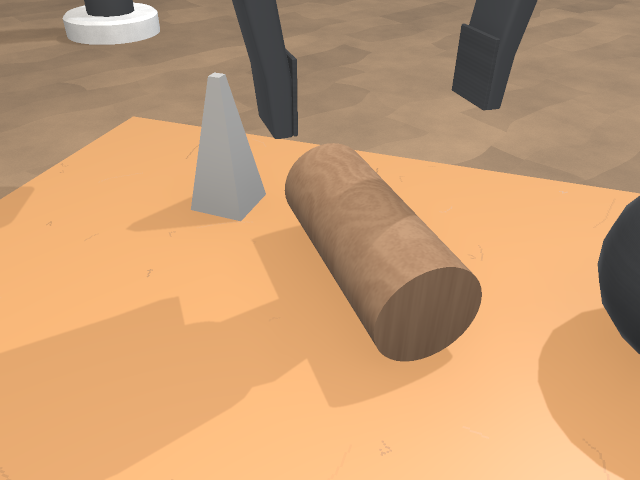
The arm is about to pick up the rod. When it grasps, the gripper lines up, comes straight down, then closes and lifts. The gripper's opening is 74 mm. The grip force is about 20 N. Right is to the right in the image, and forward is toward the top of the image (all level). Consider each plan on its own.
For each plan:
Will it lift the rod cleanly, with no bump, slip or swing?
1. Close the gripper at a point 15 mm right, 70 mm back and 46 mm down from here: Yes.
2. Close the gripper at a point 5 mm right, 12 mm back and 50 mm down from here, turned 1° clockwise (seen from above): Yes.
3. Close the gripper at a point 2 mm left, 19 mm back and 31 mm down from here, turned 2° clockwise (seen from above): No.
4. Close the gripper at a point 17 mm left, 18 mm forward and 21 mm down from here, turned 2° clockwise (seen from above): No.
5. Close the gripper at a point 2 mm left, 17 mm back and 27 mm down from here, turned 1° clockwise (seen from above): No.
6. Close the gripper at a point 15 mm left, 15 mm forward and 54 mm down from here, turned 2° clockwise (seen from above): Yes.
